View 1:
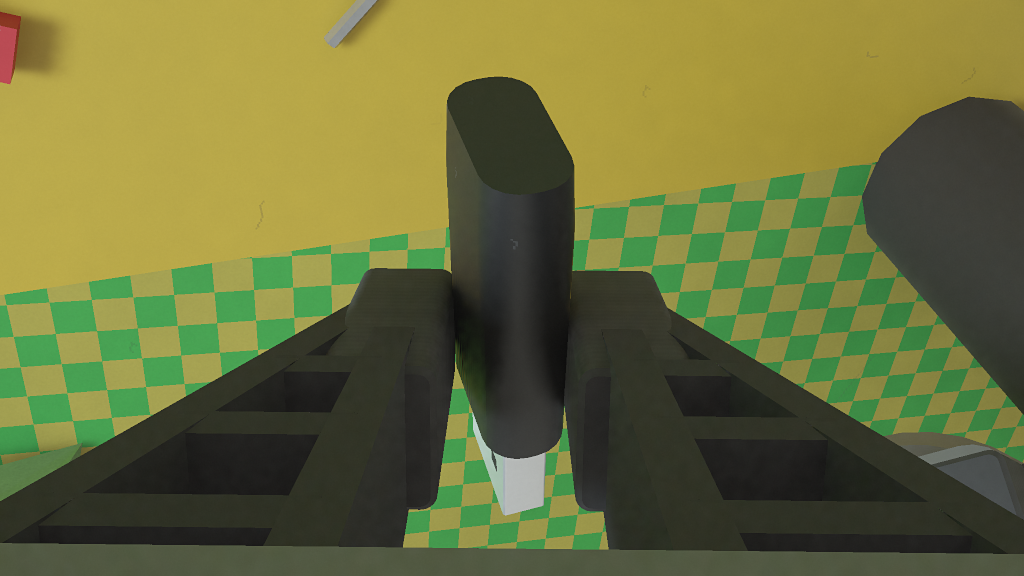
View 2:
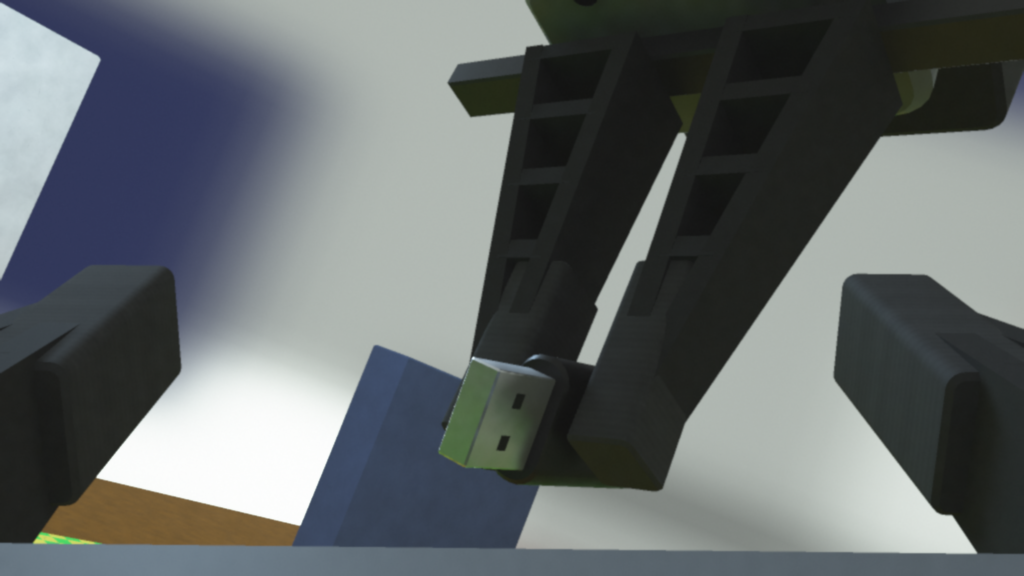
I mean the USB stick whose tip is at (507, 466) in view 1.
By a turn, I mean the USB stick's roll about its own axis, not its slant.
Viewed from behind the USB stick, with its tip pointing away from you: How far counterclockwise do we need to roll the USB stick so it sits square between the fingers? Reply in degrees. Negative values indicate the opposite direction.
-17
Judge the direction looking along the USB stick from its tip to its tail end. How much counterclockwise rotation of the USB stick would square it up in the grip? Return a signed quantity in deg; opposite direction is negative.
17
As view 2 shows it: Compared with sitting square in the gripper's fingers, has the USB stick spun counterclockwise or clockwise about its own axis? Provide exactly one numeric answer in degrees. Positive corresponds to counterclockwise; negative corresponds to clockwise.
-17
